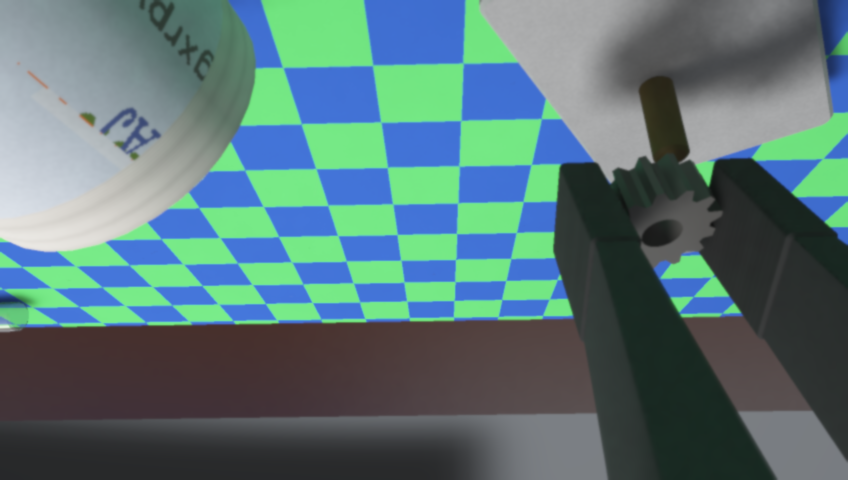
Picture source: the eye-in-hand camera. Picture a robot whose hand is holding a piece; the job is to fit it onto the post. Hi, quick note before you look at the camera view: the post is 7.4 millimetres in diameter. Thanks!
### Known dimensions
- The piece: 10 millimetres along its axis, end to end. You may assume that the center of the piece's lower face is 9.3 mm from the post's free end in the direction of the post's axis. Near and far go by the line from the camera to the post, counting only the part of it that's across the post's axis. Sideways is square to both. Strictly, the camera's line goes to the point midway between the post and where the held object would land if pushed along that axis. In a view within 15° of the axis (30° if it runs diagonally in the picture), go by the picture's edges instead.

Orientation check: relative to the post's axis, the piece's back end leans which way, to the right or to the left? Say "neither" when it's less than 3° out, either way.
right

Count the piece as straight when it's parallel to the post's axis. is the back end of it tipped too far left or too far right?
right

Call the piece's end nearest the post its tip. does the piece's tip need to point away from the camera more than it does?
no

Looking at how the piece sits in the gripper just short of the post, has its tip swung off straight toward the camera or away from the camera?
Its tip has swung 11° away from the camera.
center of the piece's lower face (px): [644, 196]
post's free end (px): [671, 157]
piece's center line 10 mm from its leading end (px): [661, 232]
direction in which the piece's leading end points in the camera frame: [-0.09, -0.75, 0.66]
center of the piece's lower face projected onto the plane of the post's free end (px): [637, 157]
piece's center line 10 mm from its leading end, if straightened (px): [653, 240]
